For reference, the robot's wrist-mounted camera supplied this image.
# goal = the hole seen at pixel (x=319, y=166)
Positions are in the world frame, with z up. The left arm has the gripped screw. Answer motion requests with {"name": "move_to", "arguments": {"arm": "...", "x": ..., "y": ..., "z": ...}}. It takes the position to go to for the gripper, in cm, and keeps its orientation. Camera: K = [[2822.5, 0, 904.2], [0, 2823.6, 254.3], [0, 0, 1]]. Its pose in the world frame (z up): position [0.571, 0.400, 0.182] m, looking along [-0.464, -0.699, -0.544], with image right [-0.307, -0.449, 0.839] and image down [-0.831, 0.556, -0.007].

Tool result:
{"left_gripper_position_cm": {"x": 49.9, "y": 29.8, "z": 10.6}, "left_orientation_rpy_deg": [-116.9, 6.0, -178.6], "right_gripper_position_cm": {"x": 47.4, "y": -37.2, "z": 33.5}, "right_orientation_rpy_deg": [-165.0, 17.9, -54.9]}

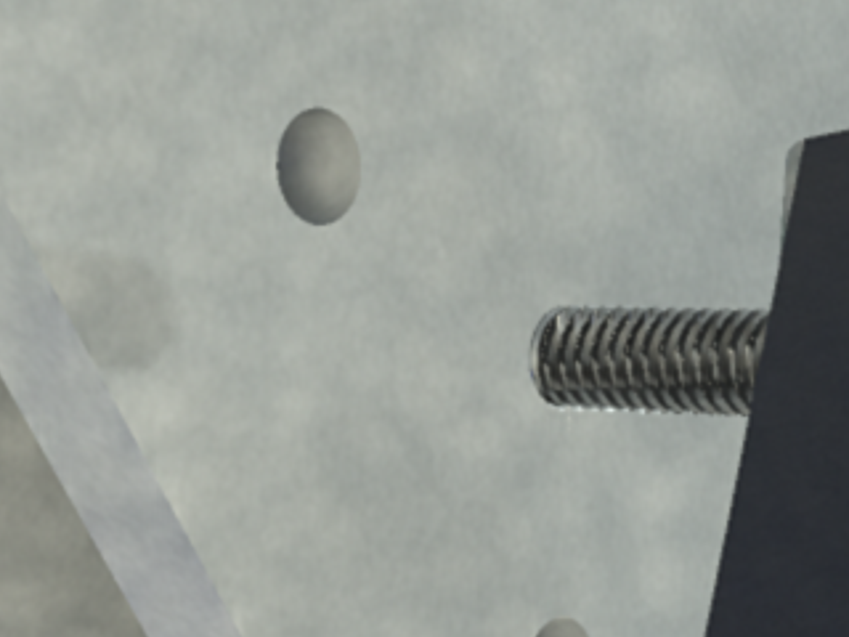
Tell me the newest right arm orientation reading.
[-165.0, 17.9, -54.9]
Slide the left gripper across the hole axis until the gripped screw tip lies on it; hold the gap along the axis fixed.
{"name": "move_to", "arguments": {"arm": "left", "x": 51.2, "y": 29.9, "z": 10.6}}
